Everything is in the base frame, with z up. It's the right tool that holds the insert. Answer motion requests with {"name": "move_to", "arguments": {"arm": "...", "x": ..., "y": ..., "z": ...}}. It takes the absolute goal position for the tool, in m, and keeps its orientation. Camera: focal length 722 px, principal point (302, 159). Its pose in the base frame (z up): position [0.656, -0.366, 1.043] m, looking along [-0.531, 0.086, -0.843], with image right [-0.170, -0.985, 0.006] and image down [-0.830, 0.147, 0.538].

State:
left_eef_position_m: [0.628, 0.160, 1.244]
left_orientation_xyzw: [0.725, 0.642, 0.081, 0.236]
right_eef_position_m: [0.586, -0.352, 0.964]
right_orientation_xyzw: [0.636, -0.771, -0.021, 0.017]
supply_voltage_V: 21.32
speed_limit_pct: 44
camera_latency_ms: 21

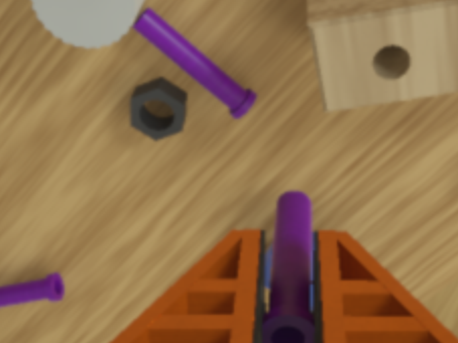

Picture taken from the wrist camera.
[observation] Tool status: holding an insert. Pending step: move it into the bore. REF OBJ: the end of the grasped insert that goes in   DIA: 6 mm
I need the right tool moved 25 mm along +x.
{"name": "move_to", "arguments": {"arm": "right", "x": 0.611, "y": -0.352, "z": 0.964}}

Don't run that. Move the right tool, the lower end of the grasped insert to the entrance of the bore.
{"name": "move_to", "arguments": {"arm": "right", "x": 0.597, "y": -0.373, "z": 0.938}}
